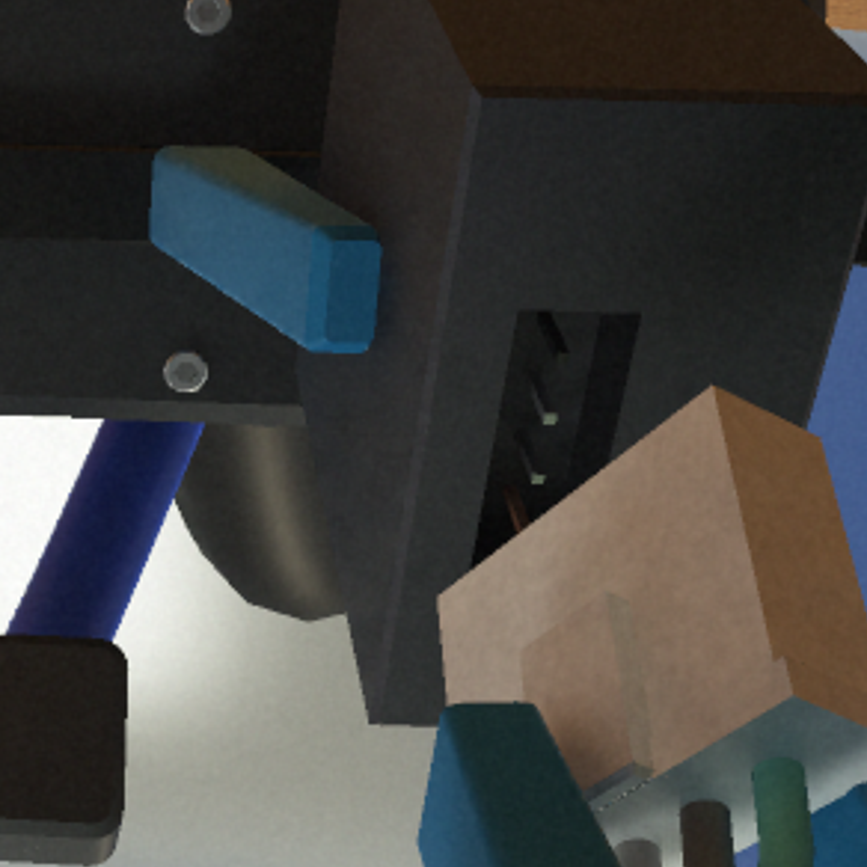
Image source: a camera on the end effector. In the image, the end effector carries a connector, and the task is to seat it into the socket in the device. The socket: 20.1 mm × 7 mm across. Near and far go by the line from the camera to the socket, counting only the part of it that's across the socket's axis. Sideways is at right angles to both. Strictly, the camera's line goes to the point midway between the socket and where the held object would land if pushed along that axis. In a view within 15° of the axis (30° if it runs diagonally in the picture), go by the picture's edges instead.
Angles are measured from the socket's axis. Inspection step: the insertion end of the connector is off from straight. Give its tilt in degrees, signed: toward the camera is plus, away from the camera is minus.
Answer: 16°

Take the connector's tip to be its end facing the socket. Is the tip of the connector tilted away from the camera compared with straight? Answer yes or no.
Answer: no

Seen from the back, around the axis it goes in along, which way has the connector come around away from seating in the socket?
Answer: Clockwise

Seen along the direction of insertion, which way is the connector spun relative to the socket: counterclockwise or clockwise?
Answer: It's spun clockwise.

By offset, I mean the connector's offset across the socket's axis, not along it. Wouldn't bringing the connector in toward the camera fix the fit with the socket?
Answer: No

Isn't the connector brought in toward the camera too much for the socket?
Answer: Yes

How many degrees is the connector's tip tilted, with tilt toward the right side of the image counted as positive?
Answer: 10°

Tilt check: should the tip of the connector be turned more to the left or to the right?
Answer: left
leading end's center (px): [616, 517]
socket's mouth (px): [549, 461]
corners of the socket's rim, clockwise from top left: [518, 309], [641, 313], [578, 601], [464, 596]
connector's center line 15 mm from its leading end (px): [658, 765]
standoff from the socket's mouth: 18.2 mm
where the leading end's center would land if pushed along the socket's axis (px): [544, 357]
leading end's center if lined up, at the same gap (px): [619, 632]
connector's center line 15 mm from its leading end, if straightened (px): [694, 691]
